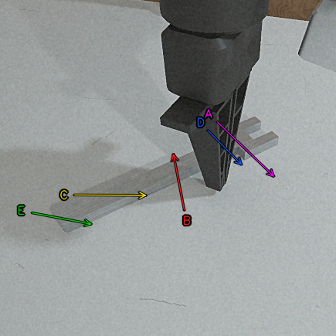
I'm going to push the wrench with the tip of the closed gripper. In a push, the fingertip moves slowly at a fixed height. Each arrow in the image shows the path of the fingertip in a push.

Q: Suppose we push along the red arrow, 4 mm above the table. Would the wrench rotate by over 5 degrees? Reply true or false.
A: true
